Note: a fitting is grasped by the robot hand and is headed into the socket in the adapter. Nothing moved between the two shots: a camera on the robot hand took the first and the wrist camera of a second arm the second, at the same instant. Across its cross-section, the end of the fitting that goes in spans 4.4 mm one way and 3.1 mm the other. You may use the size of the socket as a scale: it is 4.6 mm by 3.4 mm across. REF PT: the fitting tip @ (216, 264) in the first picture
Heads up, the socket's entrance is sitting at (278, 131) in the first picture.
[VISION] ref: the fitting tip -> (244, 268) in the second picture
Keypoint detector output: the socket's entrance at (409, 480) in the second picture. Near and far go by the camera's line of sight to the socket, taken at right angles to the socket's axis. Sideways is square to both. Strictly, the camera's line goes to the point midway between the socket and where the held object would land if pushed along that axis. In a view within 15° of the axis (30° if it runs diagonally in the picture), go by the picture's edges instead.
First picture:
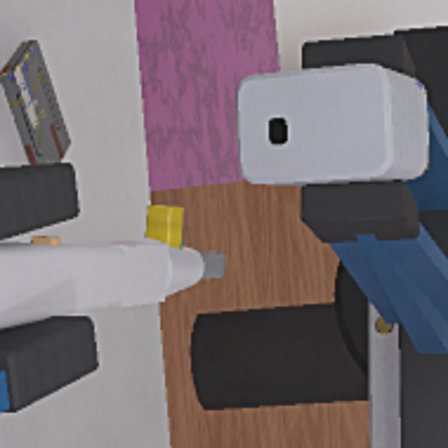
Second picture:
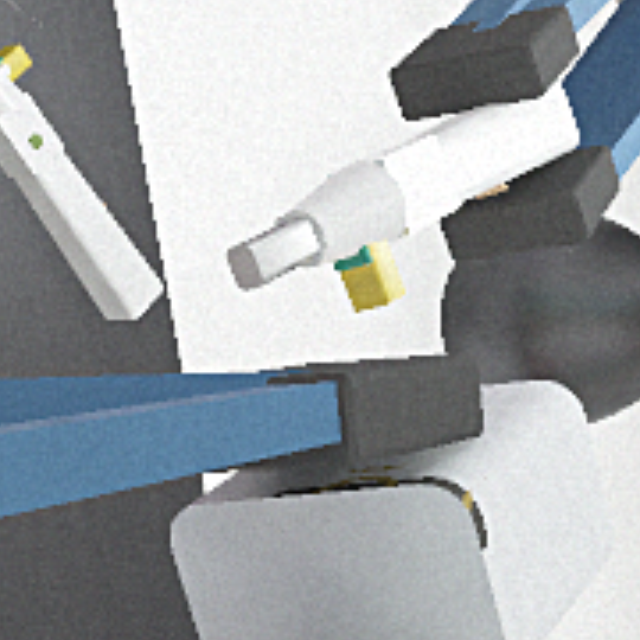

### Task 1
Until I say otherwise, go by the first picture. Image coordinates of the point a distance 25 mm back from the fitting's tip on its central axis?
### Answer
(143, 270)
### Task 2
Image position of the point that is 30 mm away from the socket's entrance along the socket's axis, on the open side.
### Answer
(199, 119)
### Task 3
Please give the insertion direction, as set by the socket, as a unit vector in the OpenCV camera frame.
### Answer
[0.40, 0.07, 0.92]
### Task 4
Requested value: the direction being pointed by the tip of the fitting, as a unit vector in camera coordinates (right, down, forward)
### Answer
[0.41, 0.08, 0.91]
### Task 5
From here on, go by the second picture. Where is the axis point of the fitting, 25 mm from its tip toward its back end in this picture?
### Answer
(372, 203)
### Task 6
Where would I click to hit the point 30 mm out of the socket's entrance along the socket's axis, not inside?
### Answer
(536, 369)
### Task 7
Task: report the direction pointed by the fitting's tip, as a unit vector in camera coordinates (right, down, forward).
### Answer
[-0.26, 0.29, -0.92]
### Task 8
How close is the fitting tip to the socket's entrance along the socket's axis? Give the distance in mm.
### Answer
1 mm
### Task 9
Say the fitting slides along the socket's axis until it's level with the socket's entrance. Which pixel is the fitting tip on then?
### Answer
(236, 272)
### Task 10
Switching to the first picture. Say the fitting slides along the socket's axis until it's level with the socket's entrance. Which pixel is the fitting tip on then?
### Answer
(220, 264)
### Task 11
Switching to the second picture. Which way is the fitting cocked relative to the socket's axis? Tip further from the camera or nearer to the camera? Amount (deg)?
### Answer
1° nearer
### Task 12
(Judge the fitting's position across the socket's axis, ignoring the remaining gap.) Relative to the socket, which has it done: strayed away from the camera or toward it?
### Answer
away
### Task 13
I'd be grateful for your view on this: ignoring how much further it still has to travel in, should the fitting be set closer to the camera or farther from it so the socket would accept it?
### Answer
closer
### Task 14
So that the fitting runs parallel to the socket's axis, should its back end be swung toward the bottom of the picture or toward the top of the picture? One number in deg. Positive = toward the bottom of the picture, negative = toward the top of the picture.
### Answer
0
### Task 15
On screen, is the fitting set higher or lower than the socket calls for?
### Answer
higher
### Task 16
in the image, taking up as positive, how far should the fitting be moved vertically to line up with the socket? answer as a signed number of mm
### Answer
-25 mm
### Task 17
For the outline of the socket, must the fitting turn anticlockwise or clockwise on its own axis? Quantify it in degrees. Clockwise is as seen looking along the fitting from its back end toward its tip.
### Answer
7° anticlockwise
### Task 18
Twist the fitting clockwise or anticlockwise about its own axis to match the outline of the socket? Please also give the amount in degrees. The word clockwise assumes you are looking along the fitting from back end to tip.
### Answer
7° anticlockwise
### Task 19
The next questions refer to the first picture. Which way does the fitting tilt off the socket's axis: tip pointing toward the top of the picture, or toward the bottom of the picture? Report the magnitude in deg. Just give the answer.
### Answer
1° down
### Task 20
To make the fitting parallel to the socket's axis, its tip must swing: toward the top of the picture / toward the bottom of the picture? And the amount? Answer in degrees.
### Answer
1° up
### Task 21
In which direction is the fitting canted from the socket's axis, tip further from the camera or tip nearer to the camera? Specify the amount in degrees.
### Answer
1° nearer
